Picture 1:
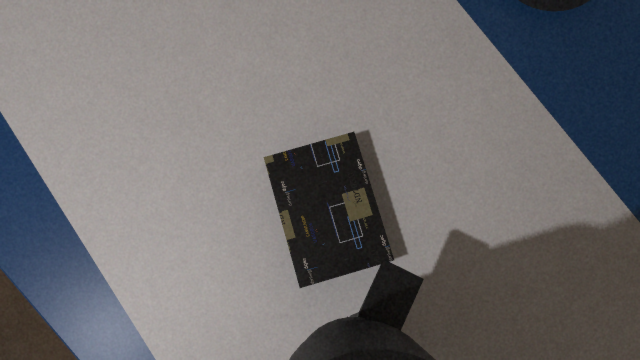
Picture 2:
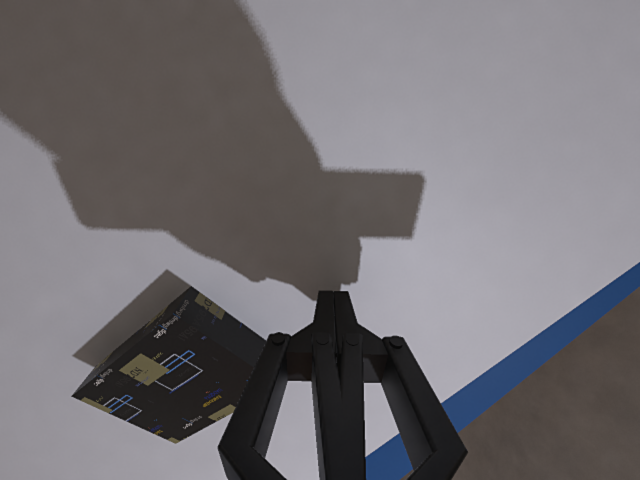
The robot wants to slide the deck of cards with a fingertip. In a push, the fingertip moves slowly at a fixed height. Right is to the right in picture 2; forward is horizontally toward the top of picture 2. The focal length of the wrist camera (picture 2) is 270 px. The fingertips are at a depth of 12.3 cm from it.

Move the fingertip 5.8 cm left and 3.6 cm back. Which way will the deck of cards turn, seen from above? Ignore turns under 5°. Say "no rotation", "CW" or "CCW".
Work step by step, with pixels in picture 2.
The push goes from [332, 304] to [220, 355].
In picture 2, it goes mostly left.
The center of mass is at [182, 374].
The push's line passes through the center of mass.
Pushing left, through the center of mass, slides it with almost no turn.
Answer: no rotation
